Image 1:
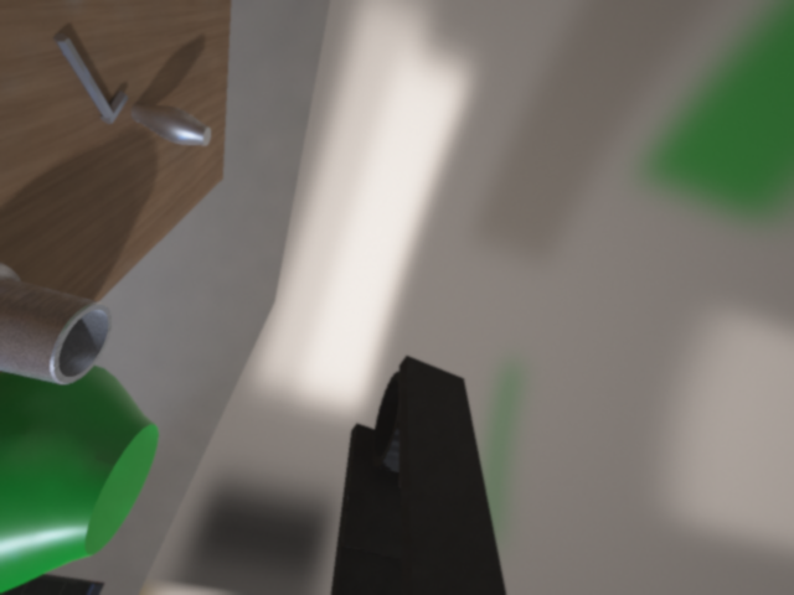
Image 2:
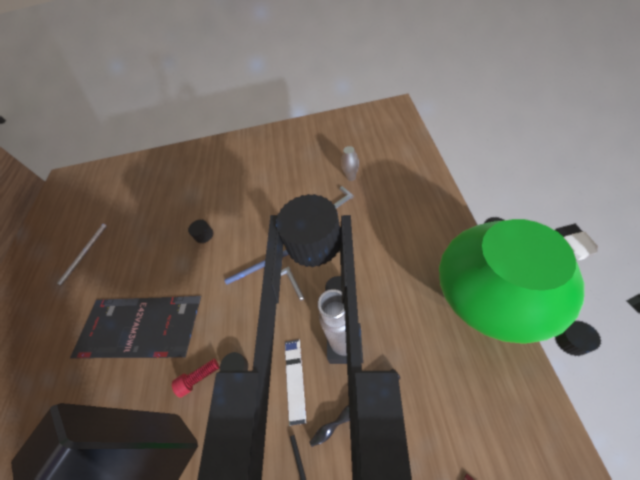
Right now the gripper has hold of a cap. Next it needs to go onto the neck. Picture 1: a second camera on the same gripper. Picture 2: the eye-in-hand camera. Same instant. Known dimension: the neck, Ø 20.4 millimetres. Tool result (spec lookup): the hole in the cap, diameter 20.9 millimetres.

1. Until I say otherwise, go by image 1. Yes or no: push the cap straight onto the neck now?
Yes. It's lined up and straight, so push it straight on.
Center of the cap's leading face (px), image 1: (386, 417)
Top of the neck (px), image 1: (85, 342)
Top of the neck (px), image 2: (332, 303)
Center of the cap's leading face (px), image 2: (314, 242)
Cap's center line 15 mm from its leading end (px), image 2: (308, 223)
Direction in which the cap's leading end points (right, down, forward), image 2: [0.15, 0.54, 0.83]
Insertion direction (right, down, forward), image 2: [0.15, 0.54, 0.83]
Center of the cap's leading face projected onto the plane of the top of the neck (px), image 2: (332, 303)
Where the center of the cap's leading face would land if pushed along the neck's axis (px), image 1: (85, 343)

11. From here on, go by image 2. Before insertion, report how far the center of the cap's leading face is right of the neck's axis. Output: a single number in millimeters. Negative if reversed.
0
